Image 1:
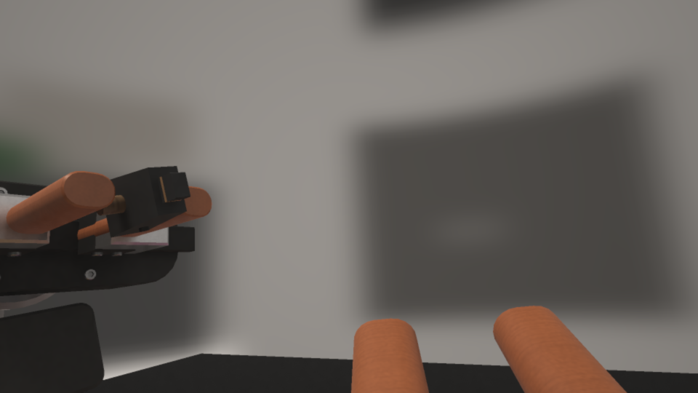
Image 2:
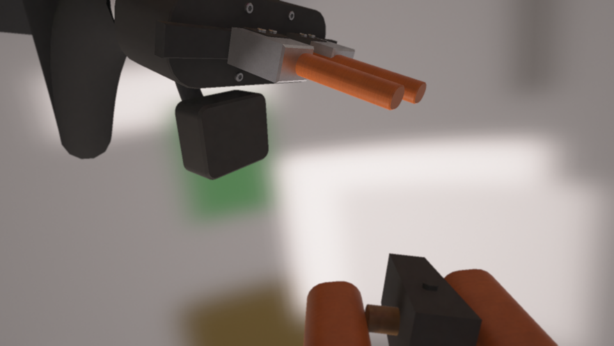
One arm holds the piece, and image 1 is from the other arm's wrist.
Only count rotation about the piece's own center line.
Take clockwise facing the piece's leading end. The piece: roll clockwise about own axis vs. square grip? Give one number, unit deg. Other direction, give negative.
-13
